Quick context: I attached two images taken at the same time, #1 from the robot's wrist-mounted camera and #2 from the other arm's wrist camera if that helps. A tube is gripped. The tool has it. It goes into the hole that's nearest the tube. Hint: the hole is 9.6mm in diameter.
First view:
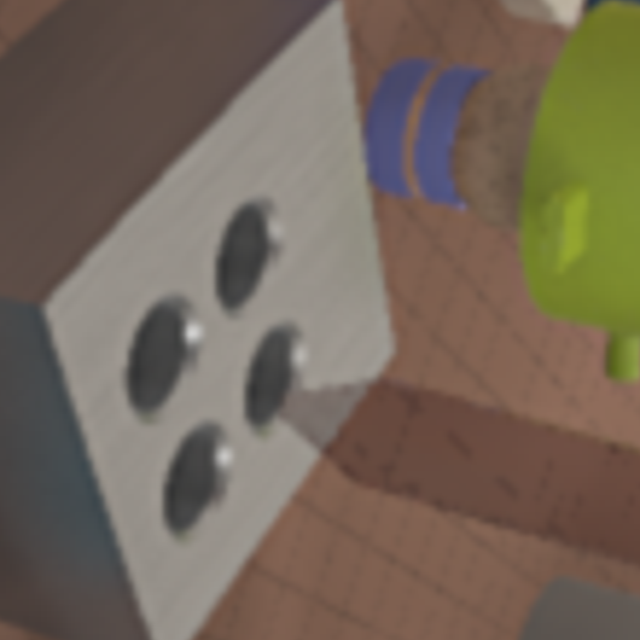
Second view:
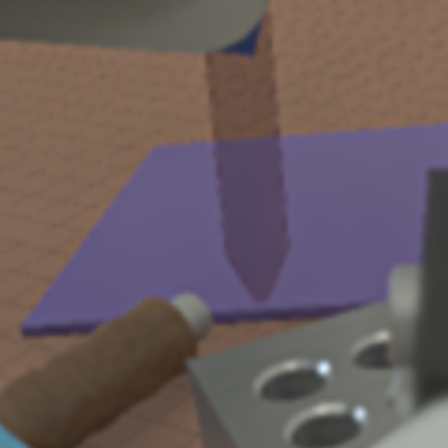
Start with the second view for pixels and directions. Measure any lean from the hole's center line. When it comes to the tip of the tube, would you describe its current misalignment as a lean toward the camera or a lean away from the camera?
Away
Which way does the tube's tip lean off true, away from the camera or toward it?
Away
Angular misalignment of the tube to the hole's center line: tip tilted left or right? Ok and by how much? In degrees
left, 3.8°
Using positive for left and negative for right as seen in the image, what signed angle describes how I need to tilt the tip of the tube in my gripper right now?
-3.8°
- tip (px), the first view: (286, 406)
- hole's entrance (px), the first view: (163, 359)
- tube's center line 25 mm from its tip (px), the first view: (580, 491)
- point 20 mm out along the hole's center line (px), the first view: (372, 410)
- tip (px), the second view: (261, 298)
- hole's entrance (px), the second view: (292, 380)
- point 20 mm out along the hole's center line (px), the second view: (271, 252)
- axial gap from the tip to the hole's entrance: 13.4 mm
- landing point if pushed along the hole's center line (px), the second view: (276, 383)
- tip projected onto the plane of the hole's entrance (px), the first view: (148, 372)
